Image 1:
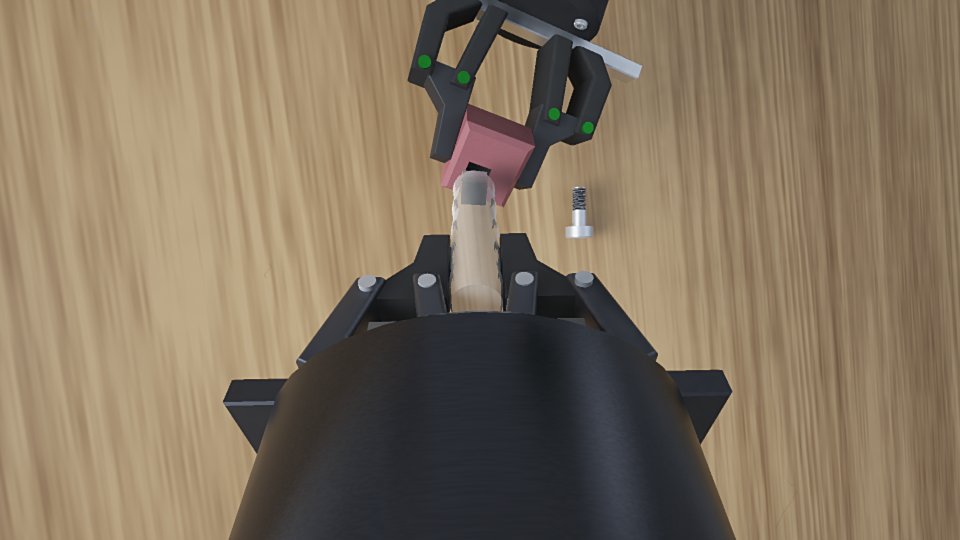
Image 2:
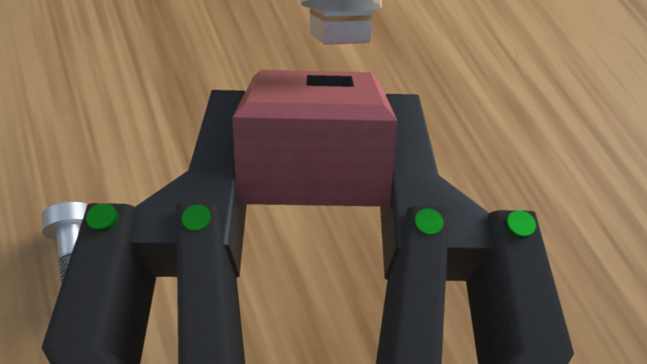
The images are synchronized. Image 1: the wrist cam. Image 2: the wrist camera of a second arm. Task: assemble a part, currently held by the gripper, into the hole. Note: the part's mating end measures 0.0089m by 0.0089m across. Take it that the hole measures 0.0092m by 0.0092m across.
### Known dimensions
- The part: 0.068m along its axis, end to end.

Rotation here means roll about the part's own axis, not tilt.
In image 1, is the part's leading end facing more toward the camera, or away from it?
away
